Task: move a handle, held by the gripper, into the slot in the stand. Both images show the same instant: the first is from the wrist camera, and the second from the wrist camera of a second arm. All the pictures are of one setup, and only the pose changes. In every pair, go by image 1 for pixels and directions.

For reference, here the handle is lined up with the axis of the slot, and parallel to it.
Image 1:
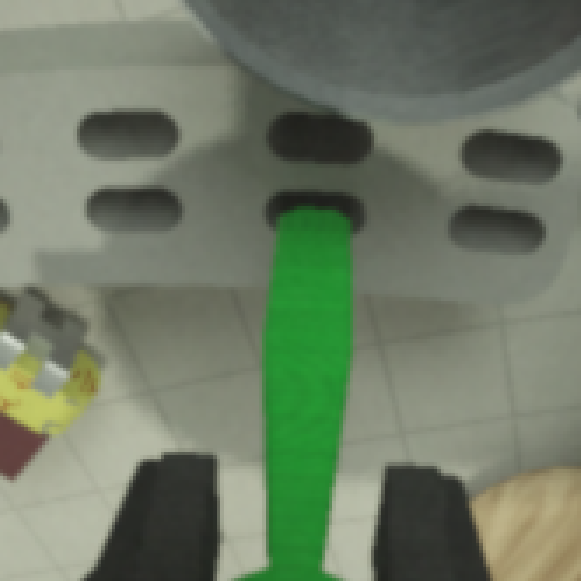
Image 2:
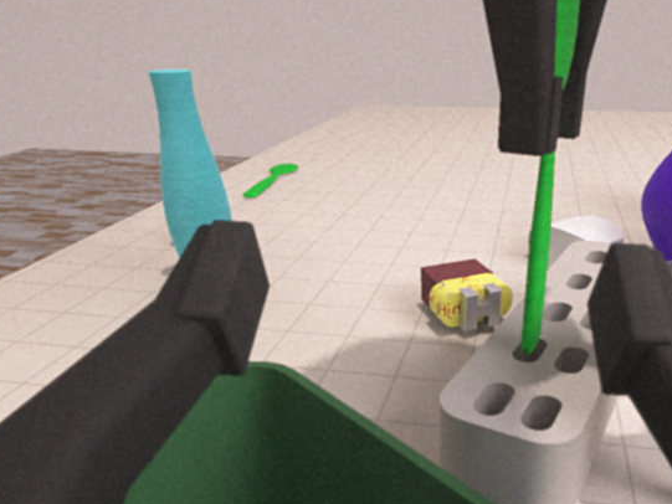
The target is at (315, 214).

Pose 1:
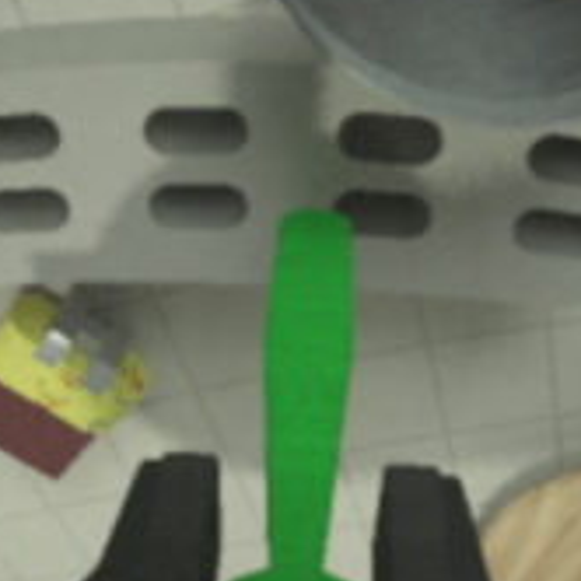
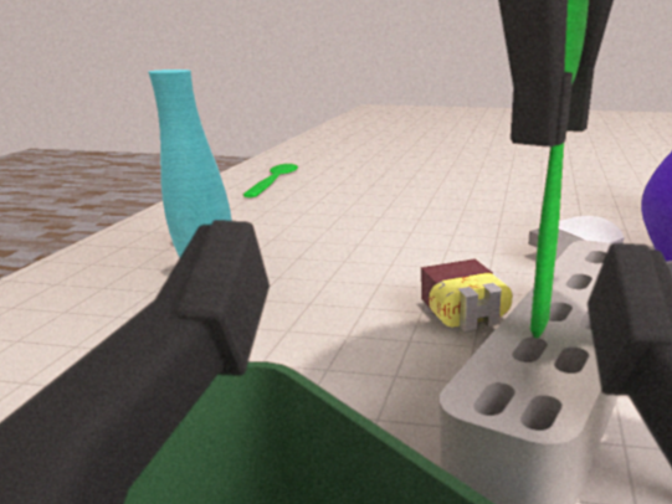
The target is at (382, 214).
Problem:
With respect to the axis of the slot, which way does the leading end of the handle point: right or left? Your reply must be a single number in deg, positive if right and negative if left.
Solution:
0

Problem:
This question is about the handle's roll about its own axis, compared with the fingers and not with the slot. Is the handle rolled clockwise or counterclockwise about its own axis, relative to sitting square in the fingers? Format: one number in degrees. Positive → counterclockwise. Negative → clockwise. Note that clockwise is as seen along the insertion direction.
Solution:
-1
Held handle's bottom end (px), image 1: (315, 215)

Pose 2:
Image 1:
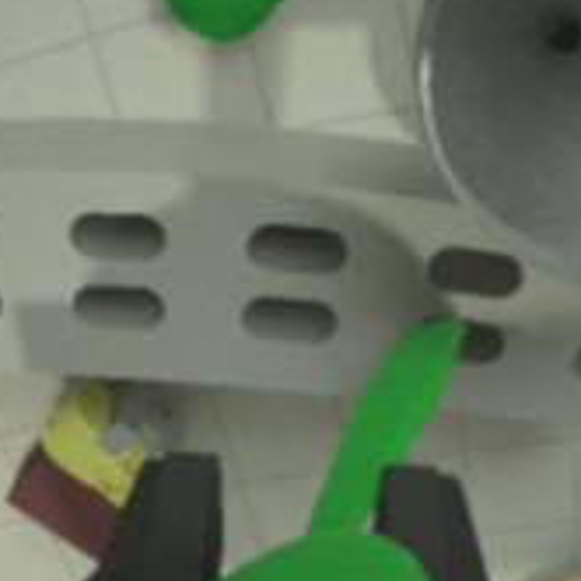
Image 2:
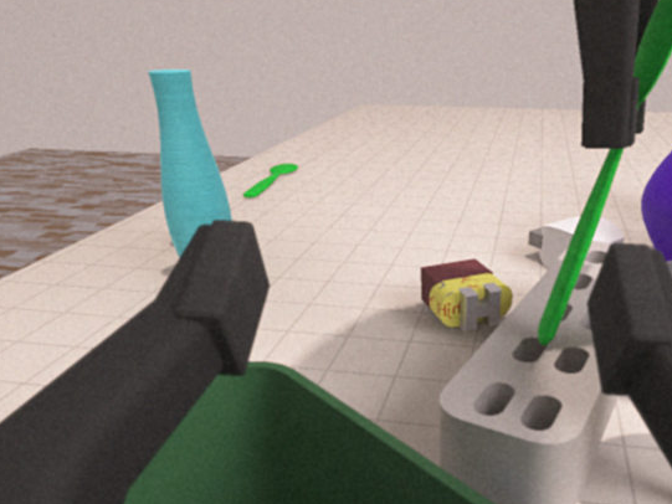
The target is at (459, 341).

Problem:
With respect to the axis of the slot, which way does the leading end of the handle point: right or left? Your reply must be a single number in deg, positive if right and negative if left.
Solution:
+10

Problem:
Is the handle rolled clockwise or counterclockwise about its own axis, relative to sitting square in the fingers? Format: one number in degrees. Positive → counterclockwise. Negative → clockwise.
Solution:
+22
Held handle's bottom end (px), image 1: (434, 328)

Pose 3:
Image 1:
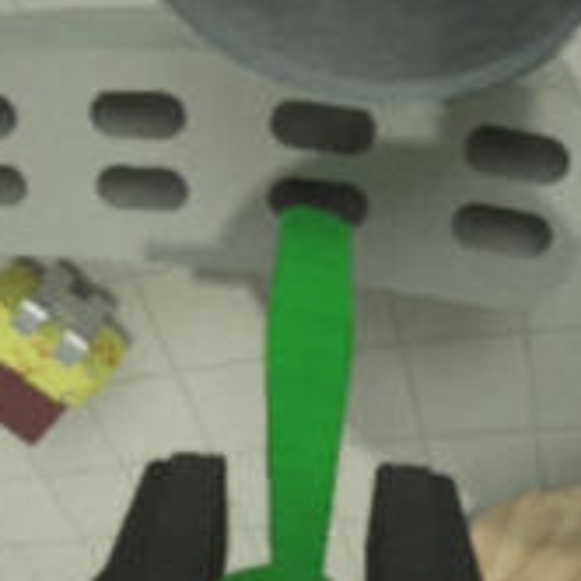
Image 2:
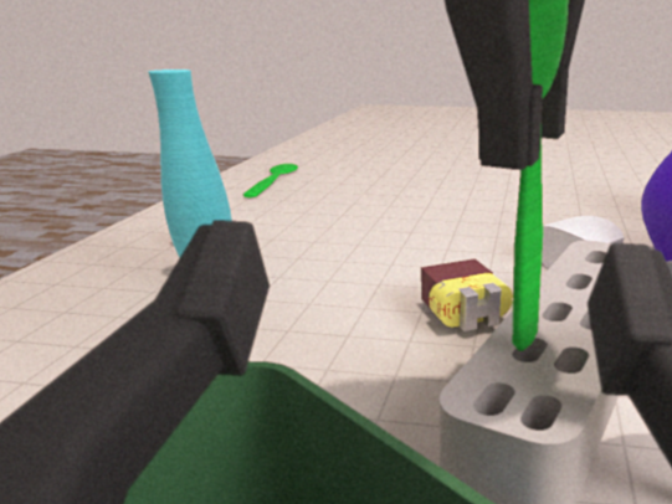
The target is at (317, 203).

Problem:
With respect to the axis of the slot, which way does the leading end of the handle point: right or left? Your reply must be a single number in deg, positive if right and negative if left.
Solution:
-8

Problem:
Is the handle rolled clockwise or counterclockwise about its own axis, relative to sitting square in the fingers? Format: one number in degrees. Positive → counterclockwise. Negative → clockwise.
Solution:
-15
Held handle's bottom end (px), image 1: (316, 215)

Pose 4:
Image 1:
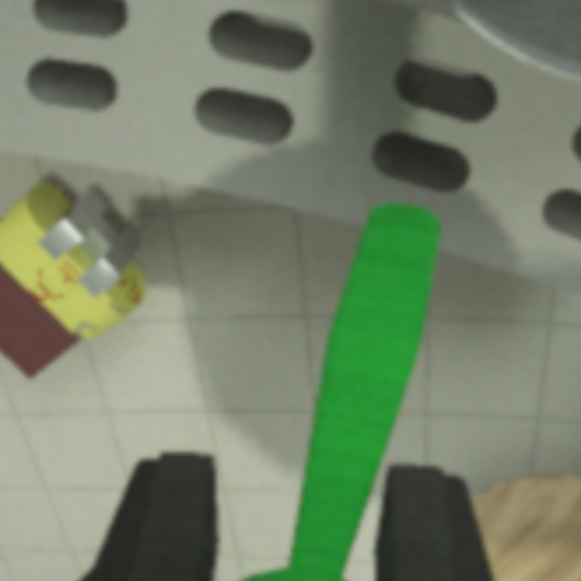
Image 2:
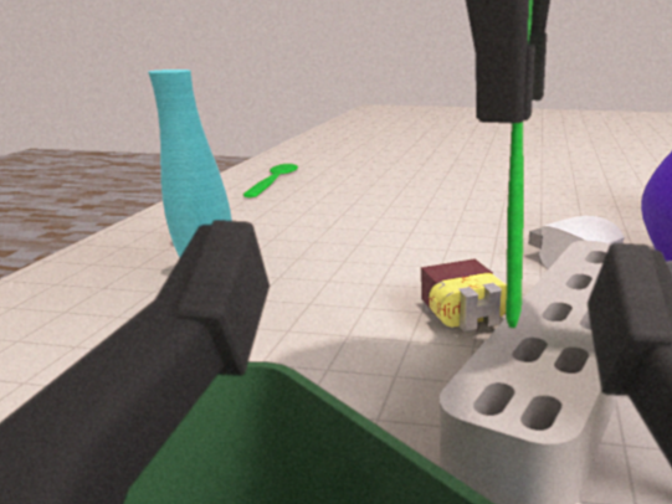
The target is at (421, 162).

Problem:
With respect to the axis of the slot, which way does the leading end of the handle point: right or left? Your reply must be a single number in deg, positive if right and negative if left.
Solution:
+5

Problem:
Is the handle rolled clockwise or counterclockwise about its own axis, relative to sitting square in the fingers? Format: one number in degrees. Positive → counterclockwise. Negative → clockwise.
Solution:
0
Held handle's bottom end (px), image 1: (407, 210)

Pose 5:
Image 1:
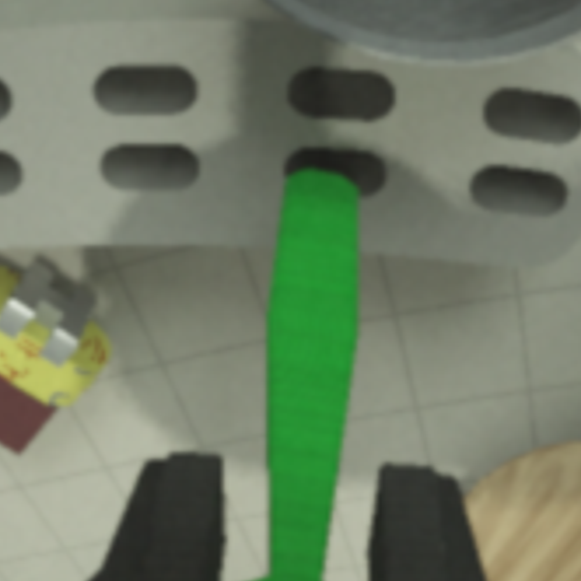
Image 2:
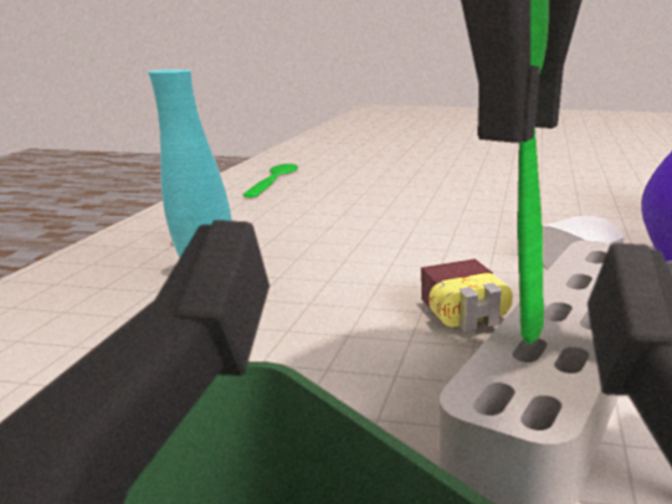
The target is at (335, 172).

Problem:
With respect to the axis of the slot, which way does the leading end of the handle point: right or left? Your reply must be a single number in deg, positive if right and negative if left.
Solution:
+1

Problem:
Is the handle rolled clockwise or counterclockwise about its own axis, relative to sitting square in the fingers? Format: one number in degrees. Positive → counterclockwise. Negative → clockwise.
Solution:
-9
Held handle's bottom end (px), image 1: (322, 178)
